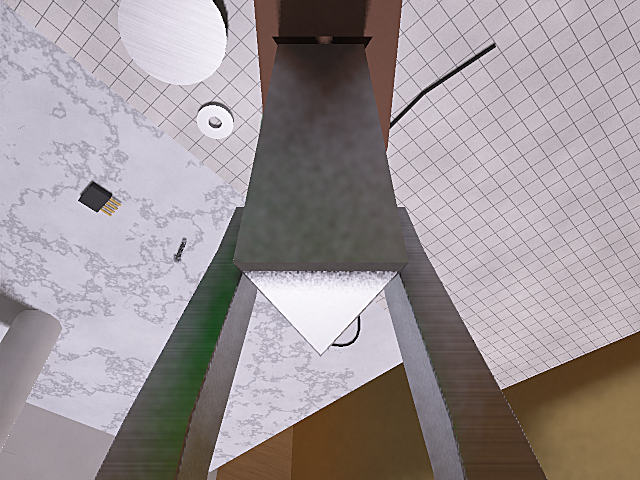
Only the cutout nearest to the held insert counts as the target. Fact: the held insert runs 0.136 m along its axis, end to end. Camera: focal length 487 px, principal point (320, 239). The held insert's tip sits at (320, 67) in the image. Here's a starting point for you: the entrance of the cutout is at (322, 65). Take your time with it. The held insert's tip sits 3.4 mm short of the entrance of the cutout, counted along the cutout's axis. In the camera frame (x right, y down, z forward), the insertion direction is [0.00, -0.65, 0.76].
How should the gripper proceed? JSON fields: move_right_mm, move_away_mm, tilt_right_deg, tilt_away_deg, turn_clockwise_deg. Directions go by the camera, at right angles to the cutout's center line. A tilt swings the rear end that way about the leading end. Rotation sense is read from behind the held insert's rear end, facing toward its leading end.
{"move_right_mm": 0.6, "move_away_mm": 0.5, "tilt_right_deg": 0, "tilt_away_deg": 1, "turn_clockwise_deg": 0}
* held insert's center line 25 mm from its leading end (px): (320, 91)
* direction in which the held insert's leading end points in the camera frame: [0.00, -0.64, 0.77]
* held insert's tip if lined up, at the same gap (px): (322, 68)
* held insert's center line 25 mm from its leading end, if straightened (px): (320, 91)
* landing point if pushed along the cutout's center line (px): (320, 64)
